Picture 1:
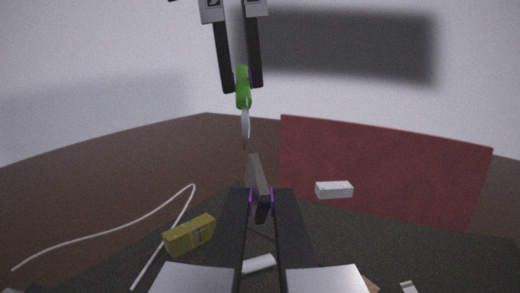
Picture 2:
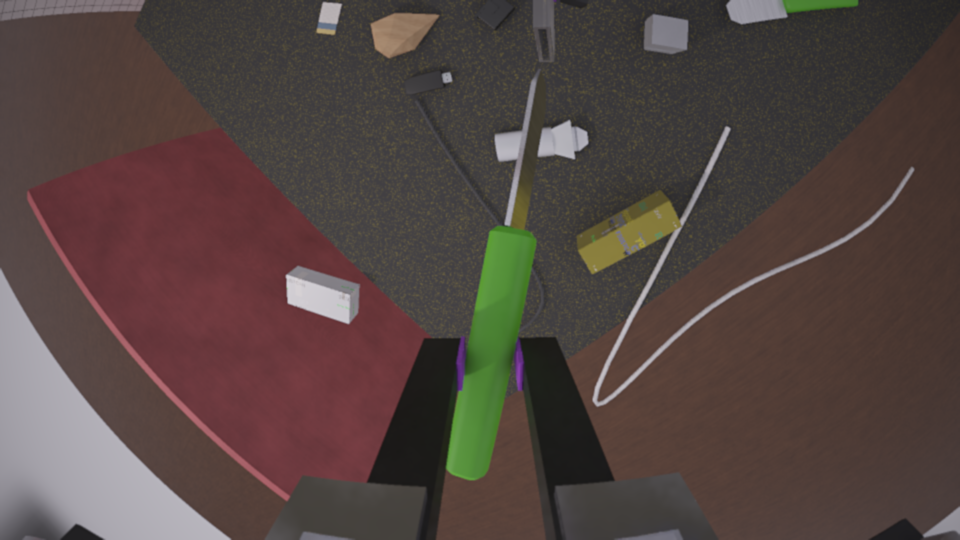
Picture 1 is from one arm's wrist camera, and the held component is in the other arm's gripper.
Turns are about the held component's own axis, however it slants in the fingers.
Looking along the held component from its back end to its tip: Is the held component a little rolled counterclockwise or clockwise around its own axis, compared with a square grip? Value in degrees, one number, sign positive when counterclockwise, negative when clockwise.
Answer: 16
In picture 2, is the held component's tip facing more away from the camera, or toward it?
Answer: away
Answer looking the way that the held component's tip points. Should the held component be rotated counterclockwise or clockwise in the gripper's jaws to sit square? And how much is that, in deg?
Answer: 16° clockwise
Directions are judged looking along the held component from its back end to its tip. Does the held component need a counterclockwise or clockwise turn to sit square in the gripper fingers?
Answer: clockwise
